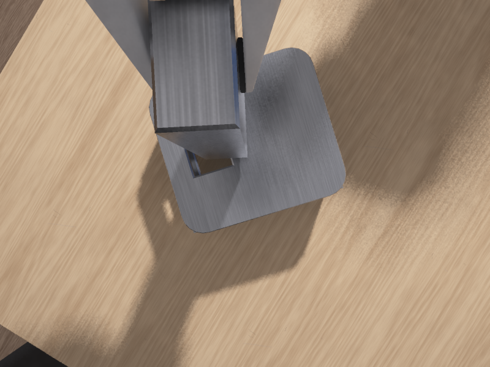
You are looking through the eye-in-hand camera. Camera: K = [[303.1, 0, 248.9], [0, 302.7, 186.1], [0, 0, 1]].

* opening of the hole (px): (204, 140)
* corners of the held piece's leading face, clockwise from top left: (205, 97), (242, 95), (245, 155), (208, 157)
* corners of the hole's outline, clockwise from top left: (176, 117), (214, 105), (232, 164), (194, 176)
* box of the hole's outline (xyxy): [176, 105, 232, 176]
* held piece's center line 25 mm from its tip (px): (220, 116)
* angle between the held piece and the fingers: 47.9 degrees
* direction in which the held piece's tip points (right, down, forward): [0.02, -0.01, 1.00]
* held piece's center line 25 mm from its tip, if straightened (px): (220, 116)
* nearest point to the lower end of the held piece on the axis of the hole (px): (202, 139)
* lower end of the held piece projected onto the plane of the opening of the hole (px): (226, 128)

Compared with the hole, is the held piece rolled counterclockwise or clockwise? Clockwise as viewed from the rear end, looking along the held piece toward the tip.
clockwise

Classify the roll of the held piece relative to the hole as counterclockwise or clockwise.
clockwise

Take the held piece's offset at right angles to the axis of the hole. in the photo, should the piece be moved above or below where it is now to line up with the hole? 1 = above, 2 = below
2

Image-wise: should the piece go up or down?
Down

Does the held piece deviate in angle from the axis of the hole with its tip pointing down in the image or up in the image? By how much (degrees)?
0.0 degrees

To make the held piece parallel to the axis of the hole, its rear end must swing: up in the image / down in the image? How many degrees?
0.0 degrees

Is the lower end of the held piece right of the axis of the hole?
yes

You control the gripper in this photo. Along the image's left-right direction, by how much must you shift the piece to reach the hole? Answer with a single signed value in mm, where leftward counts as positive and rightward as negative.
+13.7 mm
